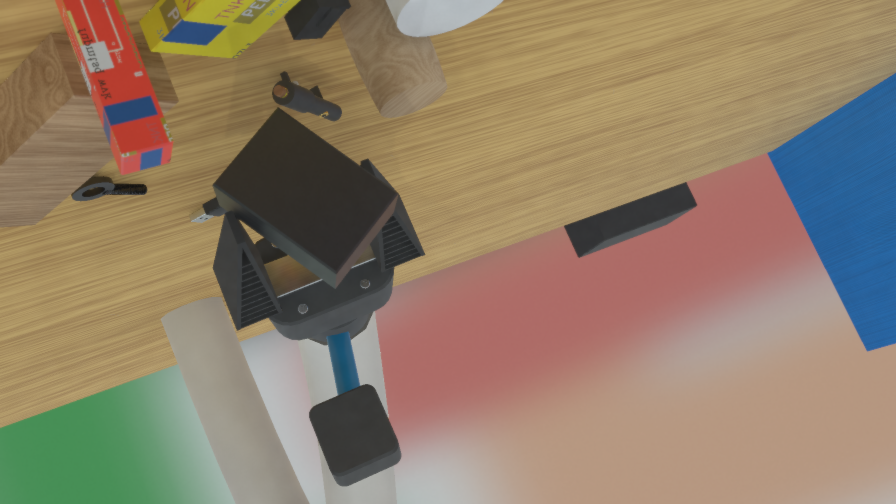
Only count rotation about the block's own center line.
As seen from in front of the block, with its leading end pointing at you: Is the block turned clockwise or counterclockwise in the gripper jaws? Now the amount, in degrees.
Counterclockwise, 32°

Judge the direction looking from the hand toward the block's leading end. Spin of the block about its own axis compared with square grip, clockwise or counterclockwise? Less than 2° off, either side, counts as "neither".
Clockwise

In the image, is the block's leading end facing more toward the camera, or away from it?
Toward

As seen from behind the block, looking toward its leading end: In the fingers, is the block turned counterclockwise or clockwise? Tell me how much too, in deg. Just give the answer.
Clockwise, 32°

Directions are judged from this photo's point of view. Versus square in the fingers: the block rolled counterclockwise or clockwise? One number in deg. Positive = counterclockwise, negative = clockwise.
32
